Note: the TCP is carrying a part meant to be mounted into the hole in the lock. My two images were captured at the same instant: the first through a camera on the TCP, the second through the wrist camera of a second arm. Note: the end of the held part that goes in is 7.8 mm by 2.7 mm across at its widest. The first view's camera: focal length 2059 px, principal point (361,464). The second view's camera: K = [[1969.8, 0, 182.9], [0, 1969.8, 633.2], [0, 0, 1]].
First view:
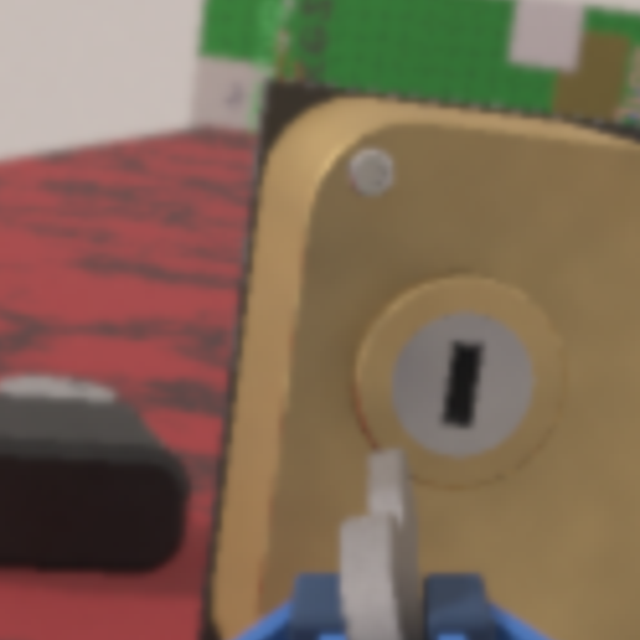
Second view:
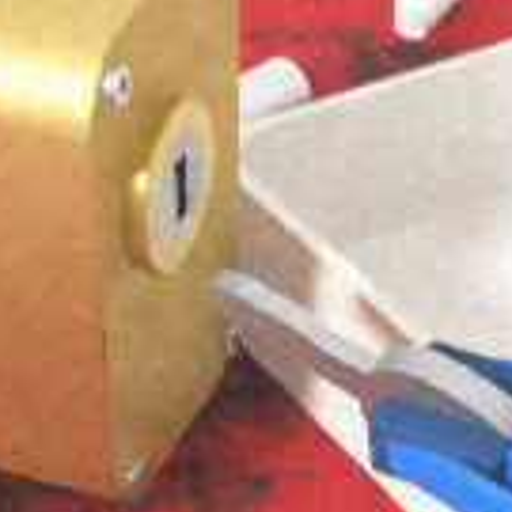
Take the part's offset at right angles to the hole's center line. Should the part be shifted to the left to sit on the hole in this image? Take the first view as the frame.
No

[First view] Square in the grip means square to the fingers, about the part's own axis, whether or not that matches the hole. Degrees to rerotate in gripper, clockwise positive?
+13°

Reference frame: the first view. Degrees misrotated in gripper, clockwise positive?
-13°

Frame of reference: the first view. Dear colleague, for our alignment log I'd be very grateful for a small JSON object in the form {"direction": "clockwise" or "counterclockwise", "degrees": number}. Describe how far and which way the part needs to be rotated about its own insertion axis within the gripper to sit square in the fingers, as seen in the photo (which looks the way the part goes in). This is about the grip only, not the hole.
{"direction": "clockwise", "degrees": 13}

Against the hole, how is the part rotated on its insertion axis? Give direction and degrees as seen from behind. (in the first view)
Anticlockwise 22°

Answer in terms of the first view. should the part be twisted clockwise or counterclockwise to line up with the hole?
clockwise

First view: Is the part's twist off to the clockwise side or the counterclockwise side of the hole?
counterclockwise

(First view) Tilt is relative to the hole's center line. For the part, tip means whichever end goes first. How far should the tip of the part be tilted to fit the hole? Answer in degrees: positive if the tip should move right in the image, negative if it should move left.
-10°

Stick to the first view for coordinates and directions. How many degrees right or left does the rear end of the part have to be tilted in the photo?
10° right.

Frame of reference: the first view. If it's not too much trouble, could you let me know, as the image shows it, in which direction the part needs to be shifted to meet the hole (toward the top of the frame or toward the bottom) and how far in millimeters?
Toward the top of the frame, 5 mm

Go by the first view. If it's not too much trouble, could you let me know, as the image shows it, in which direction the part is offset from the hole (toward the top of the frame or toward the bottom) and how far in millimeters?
Toward the bottom of the frame, 5 mm

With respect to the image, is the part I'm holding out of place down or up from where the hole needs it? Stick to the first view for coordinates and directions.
down

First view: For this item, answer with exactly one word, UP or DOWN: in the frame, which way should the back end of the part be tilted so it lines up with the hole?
UP

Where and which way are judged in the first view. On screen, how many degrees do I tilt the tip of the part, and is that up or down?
15°, down

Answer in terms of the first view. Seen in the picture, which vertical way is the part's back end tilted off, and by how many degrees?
Down, 15°
